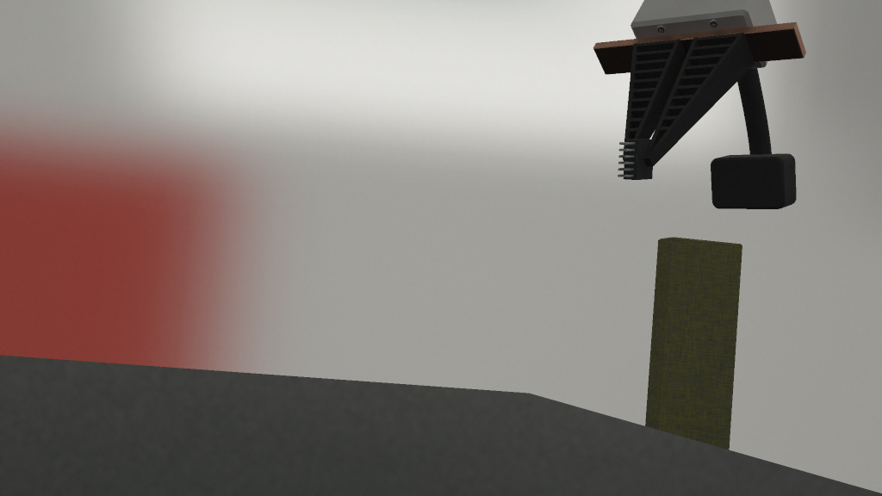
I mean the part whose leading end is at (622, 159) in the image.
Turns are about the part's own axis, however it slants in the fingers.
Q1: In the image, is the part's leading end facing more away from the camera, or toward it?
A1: Toward
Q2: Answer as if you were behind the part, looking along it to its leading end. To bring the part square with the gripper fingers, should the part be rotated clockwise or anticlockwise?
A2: Clockwise
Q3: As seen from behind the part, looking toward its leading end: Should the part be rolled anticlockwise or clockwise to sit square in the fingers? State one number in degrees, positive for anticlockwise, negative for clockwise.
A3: -4
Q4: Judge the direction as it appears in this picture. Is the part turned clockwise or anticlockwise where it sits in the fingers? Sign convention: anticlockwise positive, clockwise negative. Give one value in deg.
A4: -4
